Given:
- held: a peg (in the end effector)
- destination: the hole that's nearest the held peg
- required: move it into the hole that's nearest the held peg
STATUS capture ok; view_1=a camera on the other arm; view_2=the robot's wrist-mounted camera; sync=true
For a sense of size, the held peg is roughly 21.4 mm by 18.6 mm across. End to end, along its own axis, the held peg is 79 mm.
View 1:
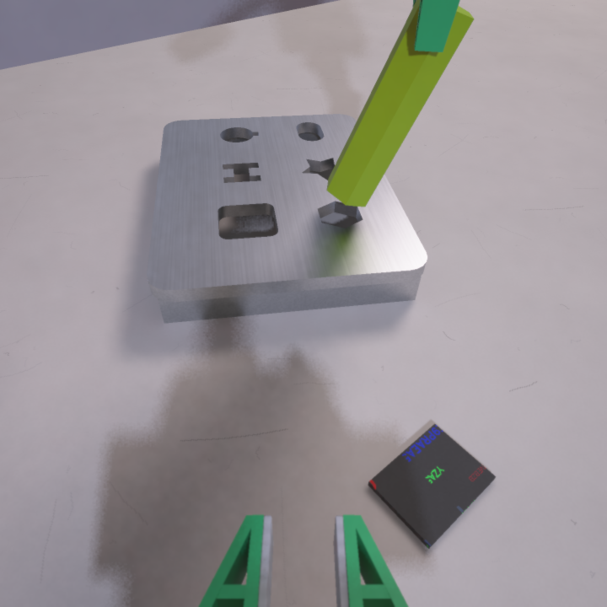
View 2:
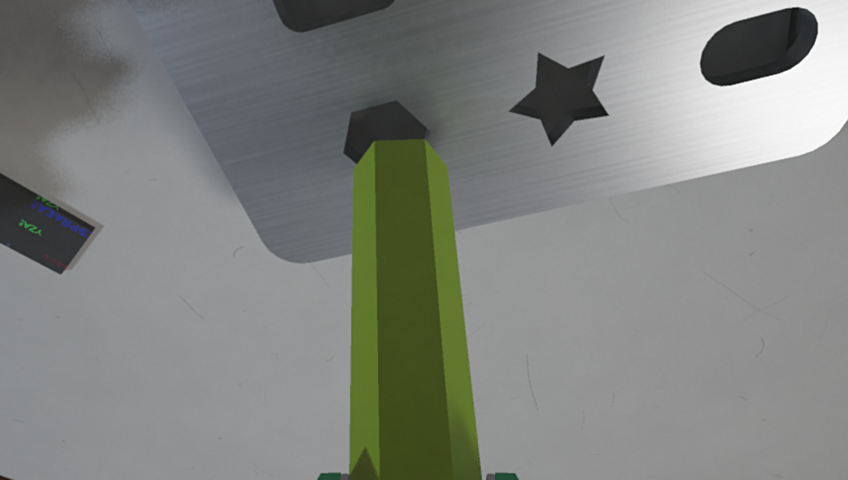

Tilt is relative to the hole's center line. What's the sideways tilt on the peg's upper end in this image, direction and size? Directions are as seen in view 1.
Right, 21°
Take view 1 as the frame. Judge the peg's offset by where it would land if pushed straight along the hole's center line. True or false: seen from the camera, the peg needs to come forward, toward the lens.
True
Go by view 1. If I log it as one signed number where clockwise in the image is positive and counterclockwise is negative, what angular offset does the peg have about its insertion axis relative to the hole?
15°
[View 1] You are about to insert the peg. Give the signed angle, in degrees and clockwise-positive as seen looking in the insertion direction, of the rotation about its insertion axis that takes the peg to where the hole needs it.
-15°
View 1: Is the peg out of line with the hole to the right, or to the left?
right
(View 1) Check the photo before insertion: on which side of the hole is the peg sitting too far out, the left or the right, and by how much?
The right, 2.0 mm
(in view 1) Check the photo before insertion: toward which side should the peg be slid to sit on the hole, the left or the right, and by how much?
The left, 2.0 mm
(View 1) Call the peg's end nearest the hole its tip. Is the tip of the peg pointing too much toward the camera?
Yes
